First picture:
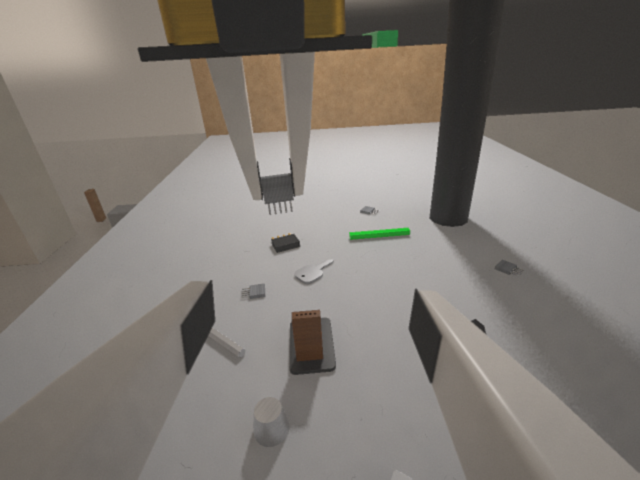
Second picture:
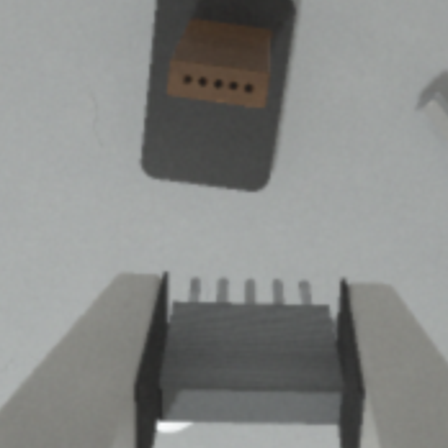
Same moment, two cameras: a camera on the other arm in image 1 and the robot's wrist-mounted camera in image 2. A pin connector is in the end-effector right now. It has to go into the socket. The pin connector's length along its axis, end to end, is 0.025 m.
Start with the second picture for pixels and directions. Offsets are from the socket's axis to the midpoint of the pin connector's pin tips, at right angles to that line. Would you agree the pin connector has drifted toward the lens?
No
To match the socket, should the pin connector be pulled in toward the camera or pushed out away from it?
Pulled in
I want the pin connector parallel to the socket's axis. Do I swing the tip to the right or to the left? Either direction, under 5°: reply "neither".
neither
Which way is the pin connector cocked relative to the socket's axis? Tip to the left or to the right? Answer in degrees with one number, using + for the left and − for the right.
2
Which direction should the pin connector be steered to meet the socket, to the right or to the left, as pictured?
It should be steered to the left.
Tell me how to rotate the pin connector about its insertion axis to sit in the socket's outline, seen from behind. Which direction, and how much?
Clockwise, 6 degrees
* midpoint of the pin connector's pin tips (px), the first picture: [281, 213]
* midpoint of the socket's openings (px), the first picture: [305, 314]
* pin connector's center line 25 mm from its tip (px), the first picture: [275, 176]
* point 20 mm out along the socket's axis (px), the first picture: [303, 294]
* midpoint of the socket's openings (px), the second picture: [218, 83]
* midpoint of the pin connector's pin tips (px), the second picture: [250, 283]
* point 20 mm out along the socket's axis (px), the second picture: [212, 109]
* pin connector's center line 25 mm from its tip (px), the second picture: [251, 404]
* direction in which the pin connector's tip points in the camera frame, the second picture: [-0.03, -0.36, 0.93]
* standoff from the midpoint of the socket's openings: 86.9 mm
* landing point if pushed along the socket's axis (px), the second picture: [260, 95]
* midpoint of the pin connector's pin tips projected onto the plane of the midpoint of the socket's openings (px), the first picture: [293, 314]
